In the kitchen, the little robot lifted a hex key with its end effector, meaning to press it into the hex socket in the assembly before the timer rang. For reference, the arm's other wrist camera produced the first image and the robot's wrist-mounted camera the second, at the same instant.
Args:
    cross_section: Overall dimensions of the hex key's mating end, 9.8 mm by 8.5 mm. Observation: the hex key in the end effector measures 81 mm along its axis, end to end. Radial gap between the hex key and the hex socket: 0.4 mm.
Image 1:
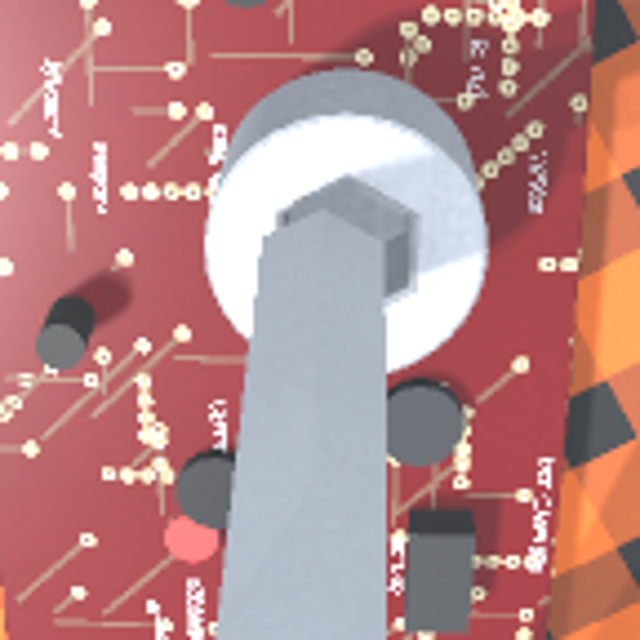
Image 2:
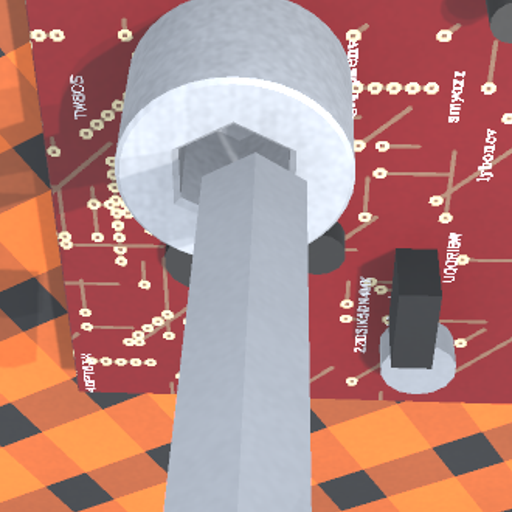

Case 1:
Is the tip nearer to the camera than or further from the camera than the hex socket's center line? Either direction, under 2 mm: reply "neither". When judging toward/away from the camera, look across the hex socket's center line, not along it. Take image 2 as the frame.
neither

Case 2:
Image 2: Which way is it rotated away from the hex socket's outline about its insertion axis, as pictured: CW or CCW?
CW

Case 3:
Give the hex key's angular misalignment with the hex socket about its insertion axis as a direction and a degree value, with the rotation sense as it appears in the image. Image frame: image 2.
clockwise 2.1 deg

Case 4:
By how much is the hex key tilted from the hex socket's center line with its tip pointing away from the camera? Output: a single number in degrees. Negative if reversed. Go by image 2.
10.5

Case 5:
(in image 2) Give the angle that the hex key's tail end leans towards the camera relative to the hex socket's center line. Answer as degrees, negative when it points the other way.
10.5

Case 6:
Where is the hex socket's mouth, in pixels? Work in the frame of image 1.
[346, 252]

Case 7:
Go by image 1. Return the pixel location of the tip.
[321, 265]

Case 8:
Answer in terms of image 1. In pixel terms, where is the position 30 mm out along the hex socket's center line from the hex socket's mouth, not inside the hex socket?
[340, 451]

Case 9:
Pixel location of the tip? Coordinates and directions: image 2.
[253, 201]

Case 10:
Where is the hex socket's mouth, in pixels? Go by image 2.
[233, 178]

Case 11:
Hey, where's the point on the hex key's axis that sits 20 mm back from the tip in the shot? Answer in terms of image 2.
[245, 346]

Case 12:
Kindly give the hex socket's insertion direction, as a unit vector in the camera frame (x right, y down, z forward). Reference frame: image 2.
[0.09, -0.70, 0.71]

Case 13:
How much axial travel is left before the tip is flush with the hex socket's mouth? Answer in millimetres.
2.8 mm

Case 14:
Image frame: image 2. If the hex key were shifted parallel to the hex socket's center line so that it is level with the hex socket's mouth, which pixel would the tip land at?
[254, 179]

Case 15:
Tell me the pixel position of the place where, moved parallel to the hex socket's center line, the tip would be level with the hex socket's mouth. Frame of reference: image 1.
[322, 251]

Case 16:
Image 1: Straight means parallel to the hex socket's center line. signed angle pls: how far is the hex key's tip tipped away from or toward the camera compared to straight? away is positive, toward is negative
-10.5°
